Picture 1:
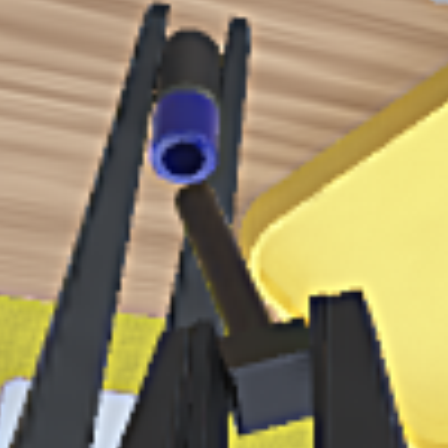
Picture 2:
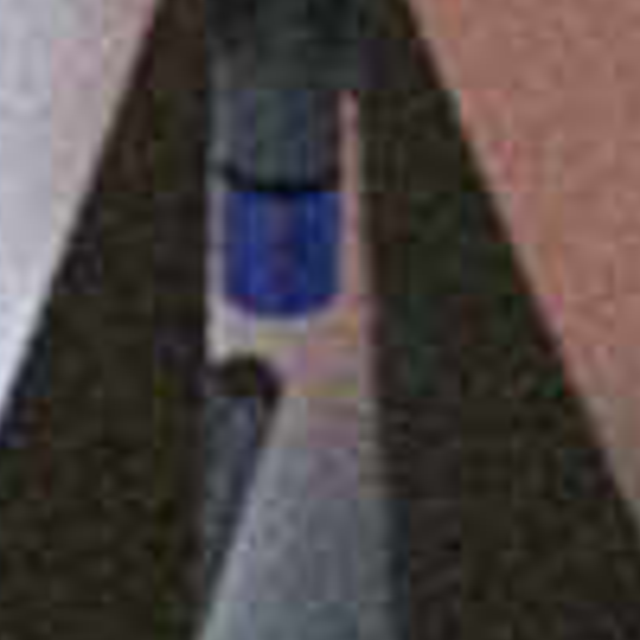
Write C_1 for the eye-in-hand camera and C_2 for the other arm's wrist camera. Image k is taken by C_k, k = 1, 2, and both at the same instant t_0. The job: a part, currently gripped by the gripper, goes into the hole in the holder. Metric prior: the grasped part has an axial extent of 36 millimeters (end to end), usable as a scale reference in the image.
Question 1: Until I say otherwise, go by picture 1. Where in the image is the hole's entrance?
(183, 159)
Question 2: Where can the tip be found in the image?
(193, 196)
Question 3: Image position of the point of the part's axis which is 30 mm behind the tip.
(263, 358)
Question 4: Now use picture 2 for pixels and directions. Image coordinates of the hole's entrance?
(278, 290)
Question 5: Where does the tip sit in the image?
(251, 370)
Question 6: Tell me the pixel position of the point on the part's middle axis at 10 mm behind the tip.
(210, 493)
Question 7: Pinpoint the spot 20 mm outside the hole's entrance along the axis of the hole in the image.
(273, 566)
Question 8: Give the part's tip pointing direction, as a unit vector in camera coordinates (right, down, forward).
[0.26, -0.88, -0.39]
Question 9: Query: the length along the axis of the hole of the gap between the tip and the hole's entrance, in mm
5 mm
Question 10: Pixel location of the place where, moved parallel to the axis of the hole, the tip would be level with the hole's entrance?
(252, 301)
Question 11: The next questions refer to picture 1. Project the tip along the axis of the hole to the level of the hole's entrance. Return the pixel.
(194, 171)
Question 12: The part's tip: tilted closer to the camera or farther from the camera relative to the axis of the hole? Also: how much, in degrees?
Farther, 6°
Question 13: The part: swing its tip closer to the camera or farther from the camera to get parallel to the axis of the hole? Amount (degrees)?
Closer, 6°
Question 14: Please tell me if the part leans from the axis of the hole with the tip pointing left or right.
Left
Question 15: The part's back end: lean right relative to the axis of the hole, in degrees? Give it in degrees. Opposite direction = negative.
15
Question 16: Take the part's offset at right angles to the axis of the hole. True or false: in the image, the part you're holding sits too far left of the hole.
False
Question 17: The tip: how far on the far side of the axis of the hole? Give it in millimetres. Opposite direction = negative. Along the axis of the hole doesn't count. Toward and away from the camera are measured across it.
2
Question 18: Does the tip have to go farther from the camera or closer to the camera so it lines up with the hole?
Closer
